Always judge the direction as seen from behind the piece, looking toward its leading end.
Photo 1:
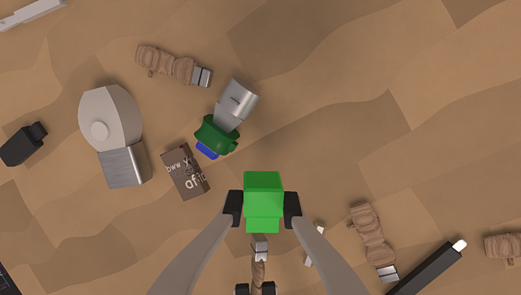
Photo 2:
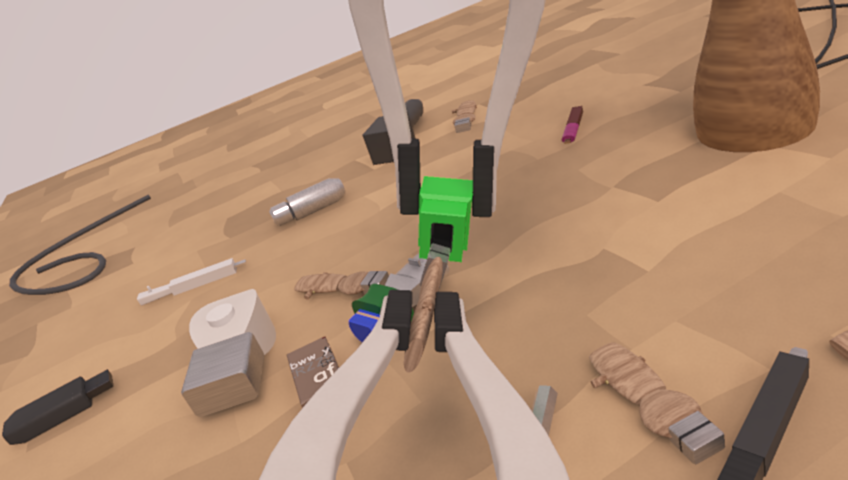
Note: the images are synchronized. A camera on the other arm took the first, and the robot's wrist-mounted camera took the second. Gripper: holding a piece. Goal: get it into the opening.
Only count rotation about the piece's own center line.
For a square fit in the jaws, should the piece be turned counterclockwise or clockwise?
counterclockwise

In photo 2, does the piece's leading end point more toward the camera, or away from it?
away
